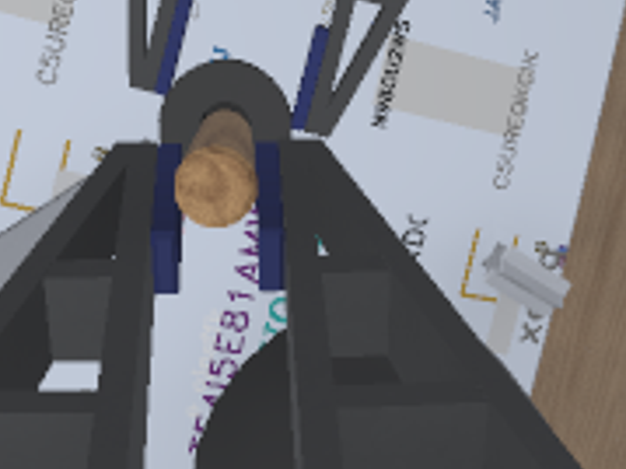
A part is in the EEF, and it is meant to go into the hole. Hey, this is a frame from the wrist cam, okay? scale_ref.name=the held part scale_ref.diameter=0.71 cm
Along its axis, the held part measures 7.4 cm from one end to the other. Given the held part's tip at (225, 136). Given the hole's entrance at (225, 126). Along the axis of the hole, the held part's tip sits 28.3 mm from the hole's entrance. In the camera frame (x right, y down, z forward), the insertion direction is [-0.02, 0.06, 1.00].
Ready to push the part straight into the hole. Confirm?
Yes. It's lined up and straight, so push it straight in.
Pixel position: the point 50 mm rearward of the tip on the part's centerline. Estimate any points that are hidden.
(219, 165)
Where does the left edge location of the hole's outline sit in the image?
(200, 126)
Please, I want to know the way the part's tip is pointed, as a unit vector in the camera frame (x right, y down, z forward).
[-0.02, 0.06, 1.00]
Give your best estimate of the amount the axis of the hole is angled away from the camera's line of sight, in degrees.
2.8°
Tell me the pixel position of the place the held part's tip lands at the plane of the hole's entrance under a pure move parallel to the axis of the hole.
(227, 126)
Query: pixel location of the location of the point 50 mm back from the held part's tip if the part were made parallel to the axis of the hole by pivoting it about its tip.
(219, 163)
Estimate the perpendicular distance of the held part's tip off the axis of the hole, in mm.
0.3 mm
